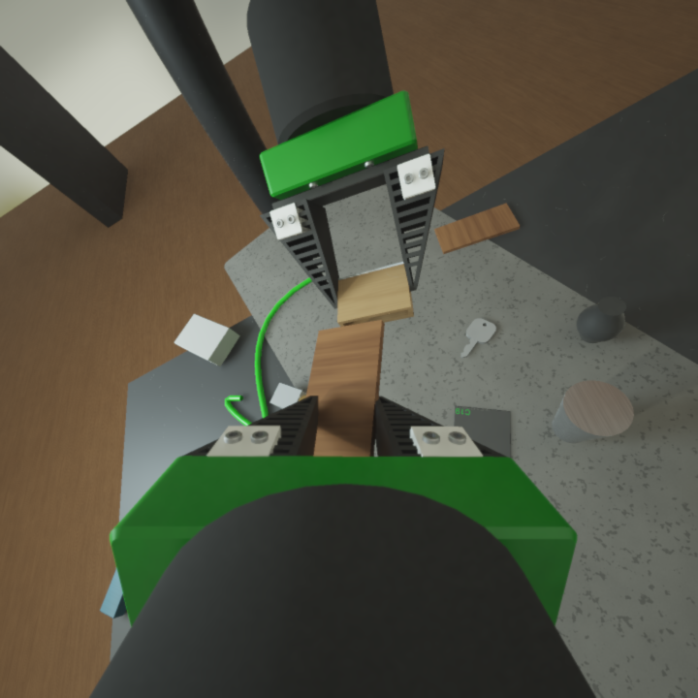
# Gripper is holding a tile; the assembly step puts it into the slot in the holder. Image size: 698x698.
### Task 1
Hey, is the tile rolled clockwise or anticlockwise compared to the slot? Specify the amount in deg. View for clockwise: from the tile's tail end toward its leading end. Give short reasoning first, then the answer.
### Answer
Across its leading end, its midline runs from (320, 332) to (383, 321)
Matched to the slot, that would run from (318, 330) to (384, 324)
So it's rolled about 7° anticlockwise
So: 7° anticlockwise
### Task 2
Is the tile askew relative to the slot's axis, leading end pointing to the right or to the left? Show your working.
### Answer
Leading end at (350, 327)
50 mm back along its center line: (338, 412)
If it were straight, that would be at (350, 412)
The difference has a component of 12.6 px to the left
At about 2.02 px/mm, that's 12.6 / 2.02 = 6.2 mm
Its tail end leans asin(6.2 / 50) = 7° that way, so its leading end points to the right
So: right
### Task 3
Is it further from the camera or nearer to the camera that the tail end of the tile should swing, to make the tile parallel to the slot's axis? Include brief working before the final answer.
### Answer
If it were straight, the tile would be seen about 57° from end-on
It's seen about 59° from end-on
Its tail end leans 59 - 57 = 2° further from the camera, so its leading end points nearer to the camera
So: nearer
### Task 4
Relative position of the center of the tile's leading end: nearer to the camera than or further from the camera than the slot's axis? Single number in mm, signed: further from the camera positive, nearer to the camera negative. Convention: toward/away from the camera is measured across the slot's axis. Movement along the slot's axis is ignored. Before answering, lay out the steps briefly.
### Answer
Leading end at (350, 327), slot at (375, 319)
Gap along the axis ≈ 14.3 mm
Pushed straight in, it lands at (350, 307)
Its miss has a component of 13.4 px nearer to the camera
Scale that way ≈ 0.96 px/mm
Offset = 13.4 / 0.96 = 14.0 mm
So: -14.0
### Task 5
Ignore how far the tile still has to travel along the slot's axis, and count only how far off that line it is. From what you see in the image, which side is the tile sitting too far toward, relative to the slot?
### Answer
The left
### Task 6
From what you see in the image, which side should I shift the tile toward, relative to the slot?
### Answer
The right
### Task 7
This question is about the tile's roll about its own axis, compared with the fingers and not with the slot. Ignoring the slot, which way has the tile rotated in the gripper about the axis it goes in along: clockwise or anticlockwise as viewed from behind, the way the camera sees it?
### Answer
anticlockwise
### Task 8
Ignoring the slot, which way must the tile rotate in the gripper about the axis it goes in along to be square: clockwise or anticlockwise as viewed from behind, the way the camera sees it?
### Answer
clockwise
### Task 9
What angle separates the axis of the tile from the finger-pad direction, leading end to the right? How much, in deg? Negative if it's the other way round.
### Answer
7
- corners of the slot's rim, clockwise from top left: (342, 323), (407, 309), (409, 315), (345, 328)
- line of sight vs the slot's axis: 56°
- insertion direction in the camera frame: [0.00, -0.87, 0.49]
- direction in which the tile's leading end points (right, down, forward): [0.12, -0.89, 0.45]
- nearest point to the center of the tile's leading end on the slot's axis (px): (376, 338)
